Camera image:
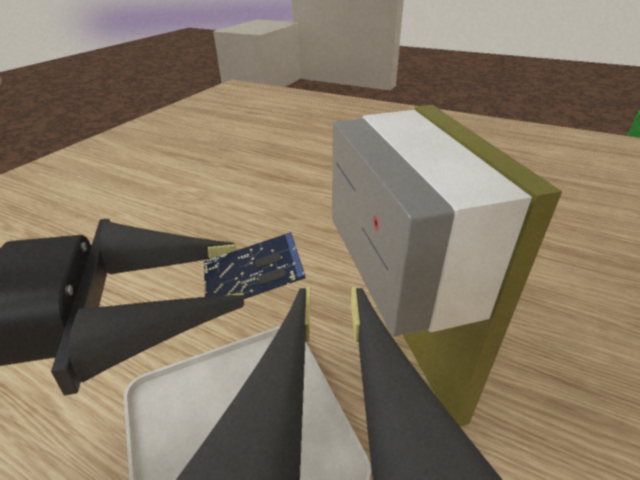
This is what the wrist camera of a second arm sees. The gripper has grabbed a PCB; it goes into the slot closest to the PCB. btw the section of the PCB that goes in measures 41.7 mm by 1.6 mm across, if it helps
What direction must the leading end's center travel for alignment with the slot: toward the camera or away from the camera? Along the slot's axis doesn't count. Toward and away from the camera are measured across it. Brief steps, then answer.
Leading end at (298, 253), slot at (373, 248)
Gap along the axis ≈ 46.5 mm
Pushed straight in, it lands at (374, 239)
Its miss has a component of 2.1 px toward the camera
Scale that way ≈ 0.54 px/mm
Offset = 2.1 / 0.54 = 3.9 mm
So: away
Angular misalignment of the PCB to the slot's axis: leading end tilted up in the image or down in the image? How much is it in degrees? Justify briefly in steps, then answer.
Leading end at (298, 253)
50 mm back along its center line: (214, 281)
If it were straight, that would be at (209, 269)
The difference has a component of 13.4 px down in the image
At about 1.8 px/mm, that's 13.4 / 1.8 = 7.4 mm
Its tail end leans asin(7.4 / 50) = 9° that way, so its leading end points up in the image
So: 9° up
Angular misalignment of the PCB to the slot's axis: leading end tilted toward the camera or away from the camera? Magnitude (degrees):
8° toward
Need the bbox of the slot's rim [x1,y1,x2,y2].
[361, 226, 387, 272]
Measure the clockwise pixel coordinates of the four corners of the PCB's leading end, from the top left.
(291, 231), (291, 233), (306, 277), (305, 275)
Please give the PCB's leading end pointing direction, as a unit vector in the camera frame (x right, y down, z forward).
[0.95, -0.32, 0.05]
